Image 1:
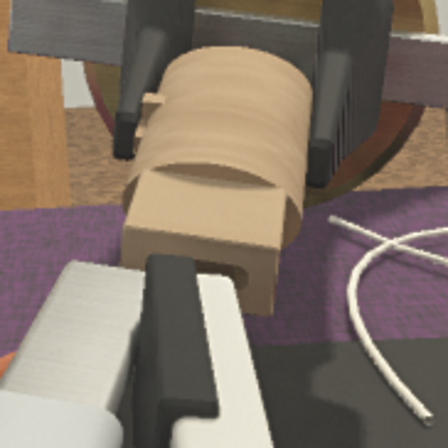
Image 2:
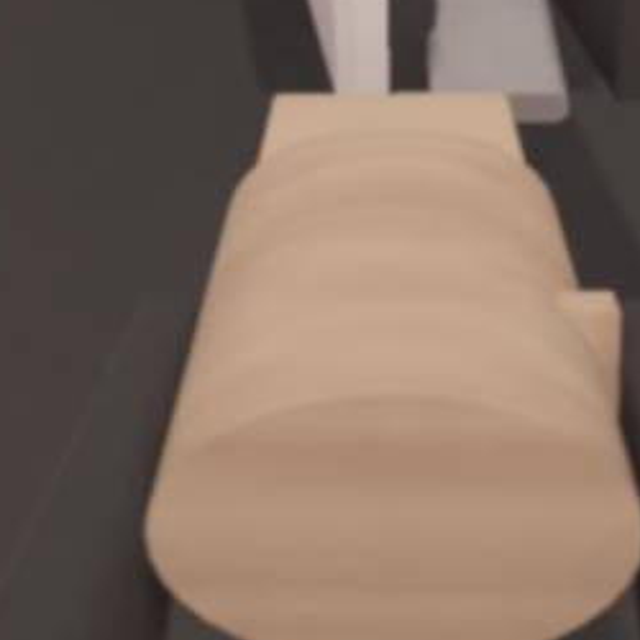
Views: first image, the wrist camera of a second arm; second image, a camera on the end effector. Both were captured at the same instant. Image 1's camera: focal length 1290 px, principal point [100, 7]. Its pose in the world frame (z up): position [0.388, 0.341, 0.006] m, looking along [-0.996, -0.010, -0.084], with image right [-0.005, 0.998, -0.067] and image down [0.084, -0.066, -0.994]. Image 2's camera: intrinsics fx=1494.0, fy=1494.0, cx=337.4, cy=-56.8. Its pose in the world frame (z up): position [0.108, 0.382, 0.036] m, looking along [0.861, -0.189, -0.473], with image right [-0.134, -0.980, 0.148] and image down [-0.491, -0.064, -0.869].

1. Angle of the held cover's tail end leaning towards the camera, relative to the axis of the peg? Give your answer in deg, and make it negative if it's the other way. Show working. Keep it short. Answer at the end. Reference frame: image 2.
Leading end at [390, 151]
50 mm back along its center line: [393, 442]
If it were straight, that would be at [389, 587]
The difference has a component of 130.7 px closer to the camera
At about 12.53 px/mm, that's 130.7 / 12.53 = 10.4 mm
Its tail end leans asin(10.4 / 50) = 12° that way, so its leading end points farther from the camera
Answer: 12
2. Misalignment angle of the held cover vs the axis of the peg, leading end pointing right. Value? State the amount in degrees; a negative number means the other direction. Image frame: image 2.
-1
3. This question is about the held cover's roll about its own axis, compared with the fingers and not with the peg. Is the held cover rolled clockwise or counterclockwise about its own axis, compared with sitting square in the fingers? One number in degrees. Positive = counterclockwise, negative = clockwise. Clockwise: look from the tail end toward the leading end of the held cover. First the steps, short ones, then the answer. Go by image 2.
Across its leading end, its midline runs from [274, 152] to [507, 151]
Square in the fingers, that would run from [274, 152] to [507, 151]
So it's rolled about 0°
Answer: 0
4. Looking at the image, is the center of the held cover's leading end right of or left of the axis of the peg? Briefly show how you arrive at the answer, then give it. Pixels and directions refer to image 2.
Leading end at [390, 151], peg at [499, 107]
Gap along the axis ≈ 7.3 mm
Pushed straight on, it lands at [390, 111]
Its miss has a component of 109.0 px left
Scale that way ≈ 10.4 px/mm
Offset = 109.0 / 10.4 = 10.5 mm
Answer: left
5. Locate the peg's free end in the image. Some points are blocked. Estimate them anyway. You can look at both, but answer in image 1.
[112, 278]
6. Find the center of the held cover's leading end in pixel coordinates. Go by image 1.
[197, 272]
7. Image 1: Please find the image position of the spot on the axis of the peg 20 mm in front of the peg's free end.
[135, 227]
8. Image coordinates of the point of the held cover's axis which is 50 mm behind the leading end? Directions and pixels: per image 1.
[232, 111]
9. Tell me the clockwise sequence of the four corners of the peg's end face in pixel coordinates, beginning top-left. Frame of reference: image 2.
[432, 93], [568, 93], [567, 121], [432, 121]
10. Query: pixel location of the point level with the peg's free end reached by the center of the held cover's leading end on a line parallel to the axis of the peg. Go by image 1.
[191, 293]
